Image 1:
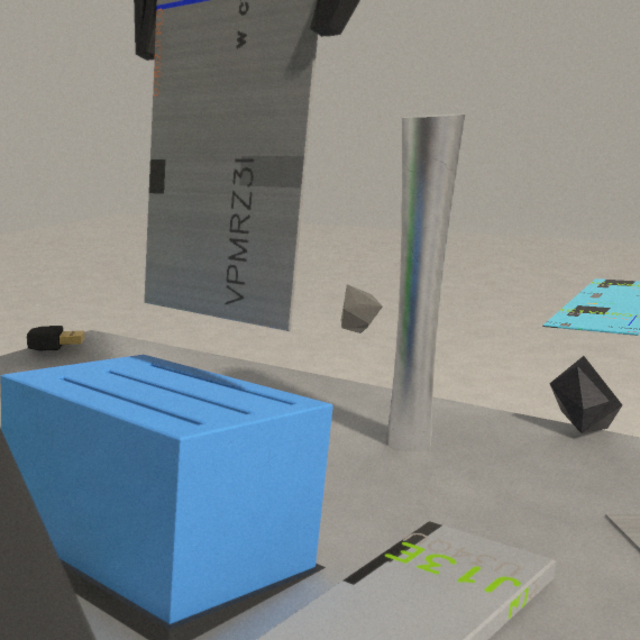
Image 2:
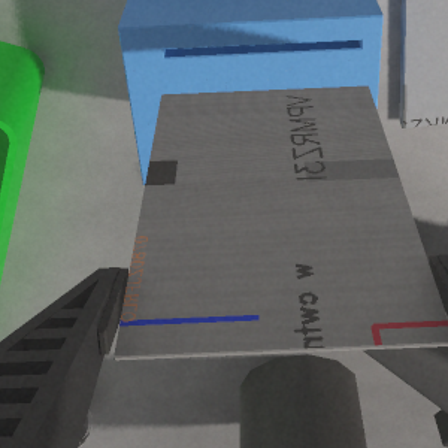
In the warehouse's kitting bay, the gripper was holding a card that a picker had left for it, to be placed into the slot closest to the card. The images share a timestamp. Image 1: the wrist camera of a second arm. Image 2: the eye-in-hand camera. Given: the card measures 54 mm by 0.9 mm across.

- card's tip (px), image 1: [211, 315]
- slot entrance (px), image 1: [215, 381]
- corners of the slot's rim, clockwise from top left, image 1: [145, 364], [151, 363], [297, 402], [290, 404]
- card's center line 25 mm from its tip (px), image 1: [217, 220]
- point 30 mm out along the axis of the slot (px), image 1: [222, 273]
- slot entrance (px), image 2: [262, 49]
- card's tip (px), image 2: [265, 91]
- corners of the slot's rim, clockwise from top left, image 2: [163, 50], [361, 40], [361, 48], [164, 57]
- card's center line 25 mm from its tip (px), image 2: [268, 143]
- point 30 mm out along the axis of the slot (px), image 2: [266, 101]
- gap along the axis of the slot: 18.8 mm
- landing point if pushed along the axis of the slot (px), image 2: [262, 59]
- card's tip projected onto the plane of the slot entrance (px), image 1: [206, 383]

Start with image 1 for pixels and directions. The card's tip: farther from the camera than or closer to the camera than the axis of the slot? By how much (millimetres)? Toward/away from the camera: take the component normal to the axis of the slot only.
2.2 mm closer

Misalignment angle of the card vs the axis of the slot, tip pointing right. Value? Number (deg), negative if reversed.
0

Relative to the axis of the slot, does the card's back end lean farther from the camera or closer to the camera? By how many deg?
0°
